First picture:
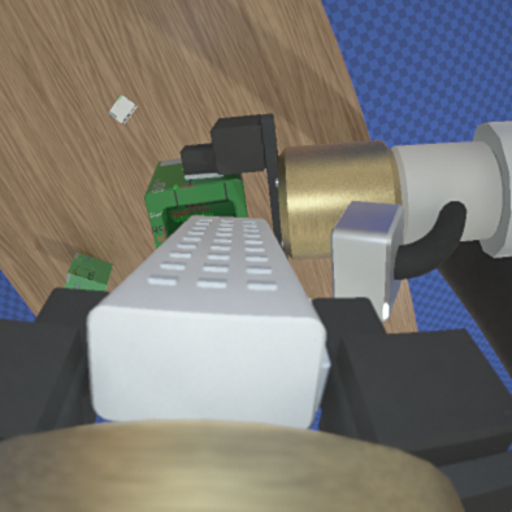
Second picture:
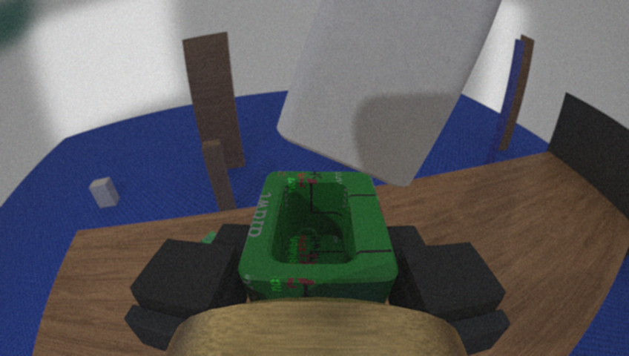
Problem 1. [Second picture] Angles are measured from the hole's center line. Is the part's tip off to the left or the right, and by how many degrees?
The left, 19.8°
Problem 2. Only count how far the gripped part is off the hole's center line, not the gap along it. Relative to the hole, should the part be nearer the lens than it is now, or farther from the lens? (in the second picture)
Farther
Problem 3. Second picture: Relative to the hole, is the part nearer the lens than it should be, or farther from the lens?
Nearer
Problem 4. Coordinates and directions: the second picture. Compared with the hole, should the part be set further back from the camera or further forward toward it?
Further back
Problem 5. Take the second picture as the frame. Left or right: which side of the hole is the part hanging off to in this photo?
right
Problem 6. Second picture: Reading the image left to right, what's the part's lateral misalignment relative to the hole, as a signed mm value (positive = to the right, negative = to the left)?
+7.7 mm
